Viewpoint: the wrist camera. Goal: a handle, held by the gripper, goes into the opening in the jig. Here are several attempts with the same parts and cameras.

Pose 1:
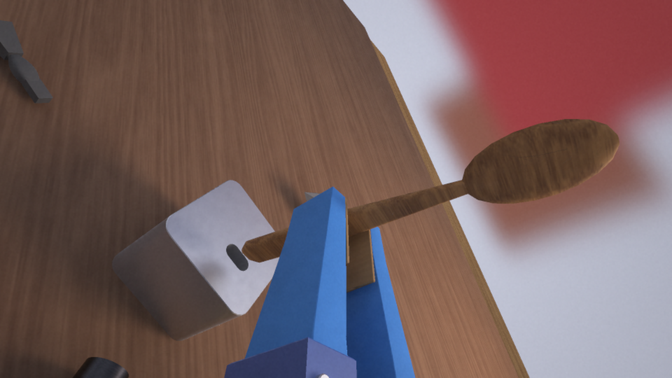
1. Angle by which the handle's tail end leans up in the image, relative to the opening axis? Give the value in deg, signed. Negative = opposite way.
-9
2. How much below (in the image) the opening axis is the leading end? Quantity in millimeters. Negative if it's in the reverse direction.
0.7
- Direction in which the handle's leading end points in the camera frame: [-0.85, 0.31, 0.43]

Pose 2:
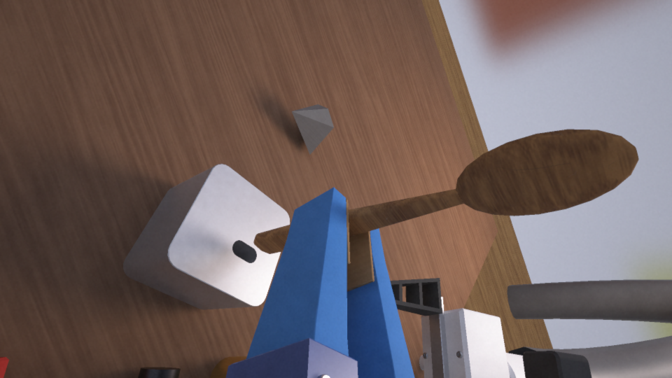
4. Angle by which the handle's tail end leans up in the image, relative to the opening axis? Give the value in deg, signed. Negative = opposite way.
0
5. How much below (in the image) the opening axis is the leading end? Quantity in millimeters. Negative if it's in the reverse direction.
-1.6
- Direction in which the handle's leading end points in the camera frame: [-0.77, 0.25, 0.59]

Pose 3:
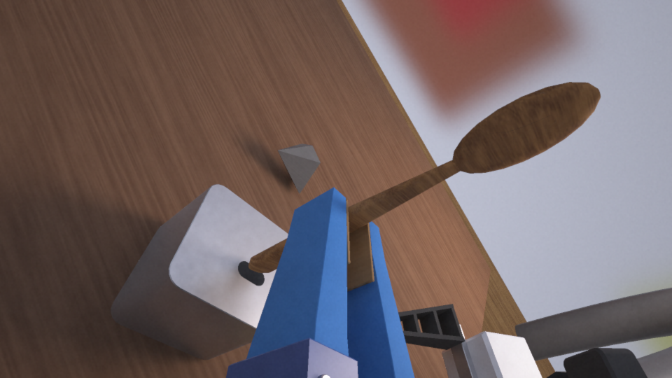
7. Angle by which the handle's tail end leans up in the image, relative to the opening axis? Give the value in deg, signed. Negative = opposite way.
-1
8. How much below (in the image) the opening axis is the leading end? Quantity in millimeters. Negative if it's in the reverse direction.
-1.5
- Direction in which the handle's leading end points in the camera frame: [-0.78, 0.45, 0.43]

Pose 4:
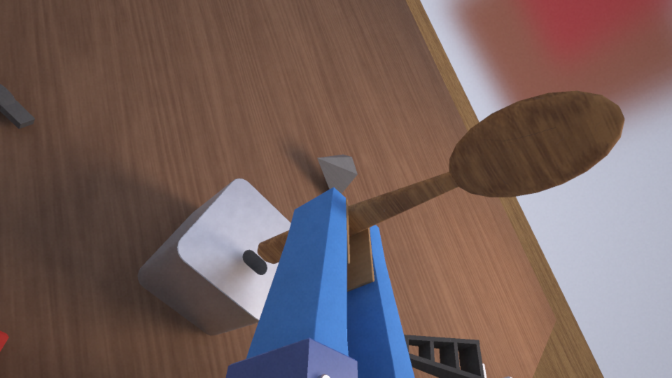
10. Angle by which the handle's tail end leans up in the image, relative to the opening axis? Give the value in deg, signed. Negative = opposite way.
-3
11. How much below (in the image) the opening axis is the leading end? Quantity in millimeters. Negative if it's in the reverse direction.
-1.5
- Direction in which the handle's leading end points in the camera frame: [-0.73, 0.35, 0.59]

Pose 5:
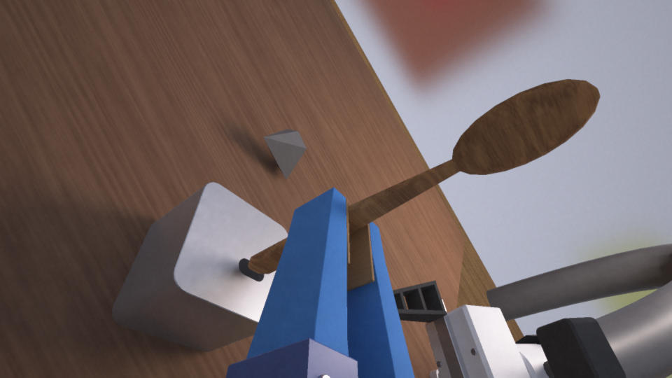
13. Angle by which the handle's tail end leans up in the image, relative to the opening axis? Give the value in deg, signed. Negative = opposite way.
0
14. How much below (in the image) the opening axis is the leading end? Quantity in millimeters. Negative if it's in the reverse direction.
-0.2
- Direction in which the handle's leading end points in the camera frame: [-0.78, 0.45, 0.43]

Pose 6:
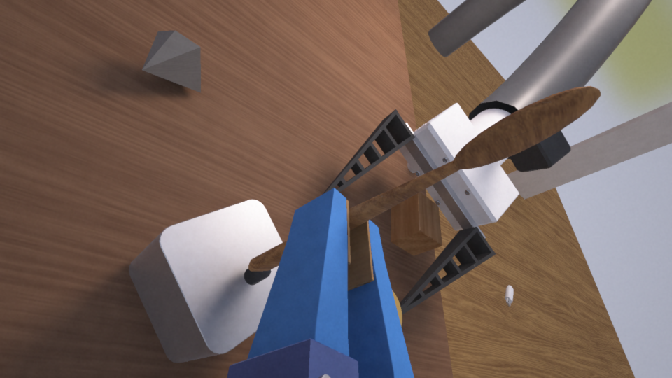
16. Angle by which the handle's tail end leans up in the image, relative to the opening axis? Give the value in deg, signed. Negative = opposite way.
0
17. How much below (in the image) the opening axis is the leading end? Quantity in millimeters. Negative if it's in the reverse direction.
-2.8
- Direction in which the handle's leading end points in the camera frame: [-0.78, 0.45, 0.43]

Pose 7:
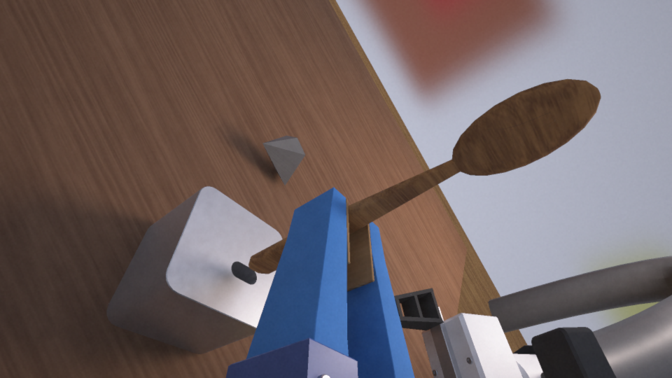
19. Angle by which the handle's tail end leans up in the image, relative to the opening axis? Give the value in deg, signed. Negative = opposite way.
0
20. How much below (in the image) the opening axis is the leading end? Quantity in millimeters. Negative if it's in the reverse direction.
0.0
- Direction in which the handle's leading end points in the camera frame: [-0.78, 0.45, 0.43]

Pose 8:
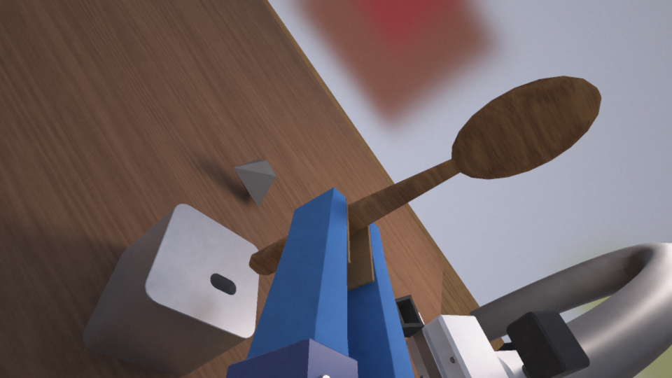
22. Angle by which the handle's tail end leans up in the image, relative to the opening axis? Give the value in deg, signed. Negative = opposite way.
-6
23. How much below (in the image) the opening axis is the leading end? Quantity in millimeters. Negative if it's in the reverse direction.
2.0
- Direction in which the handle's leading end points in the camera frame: [-0.78, 0.45, 0.43]
